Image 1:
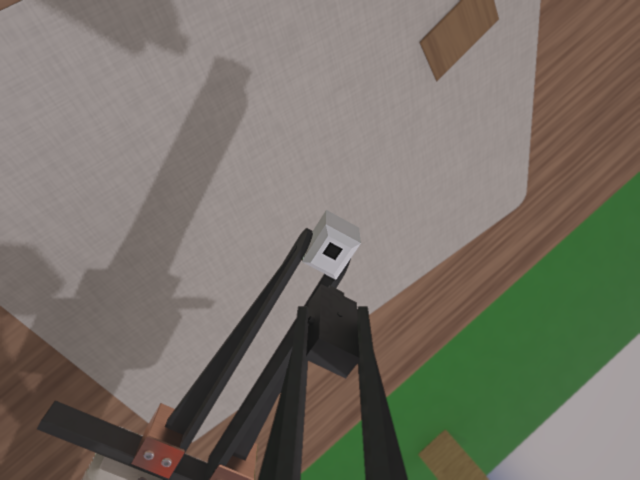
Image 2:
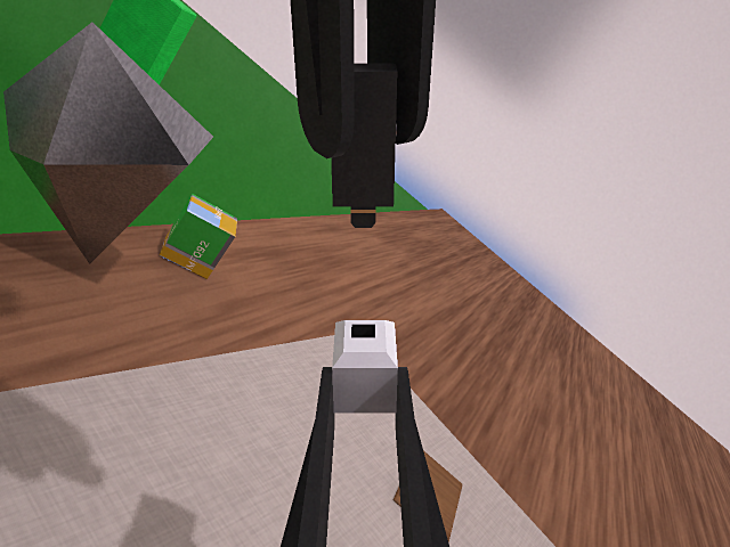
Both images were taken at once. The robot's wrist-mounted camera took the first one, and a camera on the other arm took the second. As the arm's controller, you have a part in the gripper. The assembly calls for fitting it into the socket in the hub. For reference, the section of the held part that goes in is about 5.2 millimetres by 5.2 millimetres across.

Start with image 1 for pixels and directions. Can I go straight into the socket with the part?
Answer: Yes. It's lined up and straight, so slide it straight in.
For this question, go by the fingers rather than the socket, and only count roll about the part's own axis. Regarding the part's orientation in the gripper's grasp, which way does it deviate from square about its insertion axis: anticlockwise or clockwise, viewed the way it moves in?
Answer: Clockwise
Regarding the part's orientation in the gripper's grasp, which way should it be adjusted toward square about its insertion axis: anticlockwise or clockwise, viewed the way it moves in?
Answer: Anticlockwise
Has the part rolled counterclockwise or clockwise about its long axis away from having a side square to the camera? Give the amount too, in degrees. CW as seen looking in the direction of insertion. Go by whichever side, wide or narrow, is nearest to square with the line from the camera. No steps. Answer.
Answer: Clockwise, 31°
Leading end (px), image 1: (332, 292)
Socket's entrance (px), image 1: (332, 251)
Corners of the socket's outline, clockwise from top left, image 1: (329, 241), (343, 248), (335, 260), (321, 253)
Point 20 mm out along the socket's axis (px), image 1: (332, 279)
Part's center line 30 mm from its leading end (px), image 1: (332, 353)
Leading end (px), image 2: (363, 223)
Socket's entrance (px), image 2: (363, 330)
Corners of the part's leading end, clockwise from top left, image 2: (354, 220), (371, 220), (371, 227), (354, 227)
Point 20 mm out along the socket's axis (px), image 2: (363, 257)
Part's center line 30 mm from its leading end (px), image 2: (363, 78)
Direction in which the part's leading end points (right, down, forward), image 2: [0.00, 0.86, 0.51]
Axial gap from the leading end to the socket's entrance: 28.1 mm
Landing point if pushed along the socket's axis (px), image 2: (363, 330)
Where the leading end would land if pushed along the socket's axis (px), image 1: (332, 251)
